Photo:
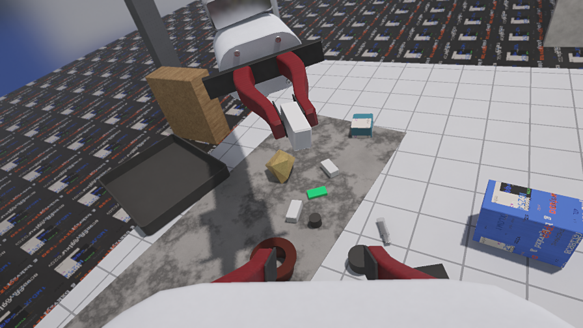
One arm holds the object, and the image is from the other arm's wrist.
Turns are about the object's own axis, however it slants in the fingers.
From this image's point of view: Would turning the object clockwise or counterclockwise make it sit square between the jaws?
Counterclockwise

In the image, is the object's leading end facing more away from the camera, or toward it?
Toward

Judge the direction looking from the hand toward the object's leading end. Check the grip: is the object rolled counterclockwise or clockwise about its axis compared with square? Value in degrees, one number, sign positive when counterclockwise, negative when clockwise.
10.3

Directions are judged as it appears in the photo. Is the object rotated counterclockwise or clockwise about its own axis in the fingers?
Clockwise

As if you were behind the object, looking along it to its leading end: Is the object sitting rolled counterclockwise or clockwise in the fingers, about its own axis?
Counterclockwise
